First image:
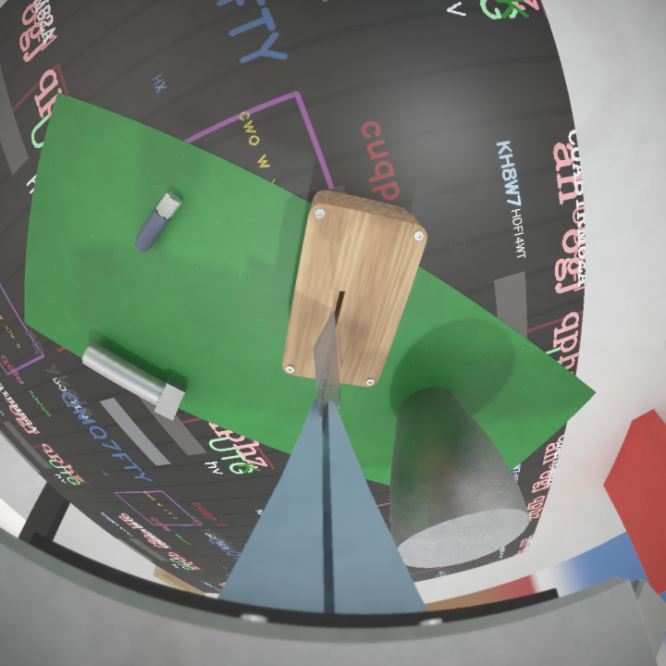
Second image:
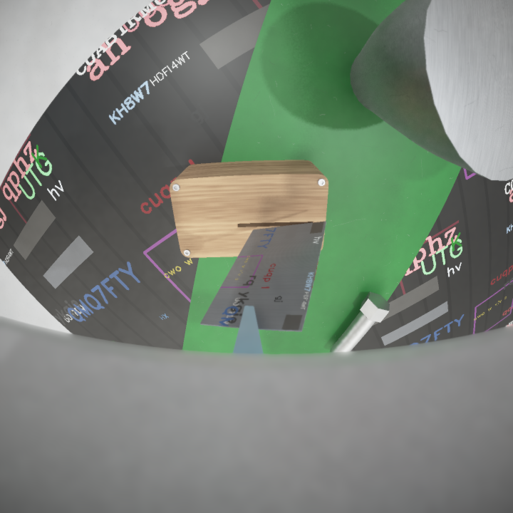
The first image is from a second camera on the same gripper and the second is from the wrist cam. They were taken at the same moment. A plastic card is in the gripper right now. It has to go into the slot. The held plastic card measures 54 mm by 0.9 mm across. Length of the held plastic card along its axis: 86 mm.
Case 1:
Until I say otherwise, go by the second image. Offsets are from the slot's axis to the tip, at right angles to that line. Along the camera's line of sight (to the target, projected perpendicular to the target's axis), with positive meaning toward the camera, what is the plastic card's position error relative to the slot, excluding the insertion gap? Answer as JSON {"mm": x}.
{"mm": 3.0}
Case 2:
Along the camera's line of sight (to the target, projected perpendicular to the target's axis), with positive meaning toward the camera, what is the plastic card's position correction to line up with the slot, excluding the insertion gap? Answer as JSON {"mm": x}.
{"mm": -3.0}
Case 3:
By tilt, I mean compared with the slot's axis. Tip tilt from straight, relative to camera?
5.2° toward the camera.
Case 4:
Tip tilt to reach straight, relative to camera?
5.2° away from the camera.
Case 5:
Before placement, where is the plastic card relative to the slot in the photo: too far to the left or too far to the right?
It's too far to the right.
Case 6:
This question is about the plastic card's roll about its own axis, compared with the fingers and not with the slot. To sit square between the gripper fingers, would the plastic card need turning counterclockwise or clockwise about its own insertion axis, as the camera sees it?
Clockwise
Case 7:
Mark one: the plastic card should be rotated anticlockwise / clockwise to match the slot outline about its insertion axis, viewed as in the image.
clockwise
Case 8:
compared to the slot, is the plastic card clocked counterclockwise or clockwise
counterclockwise
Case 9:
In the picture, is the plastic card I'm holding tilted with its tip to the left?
No
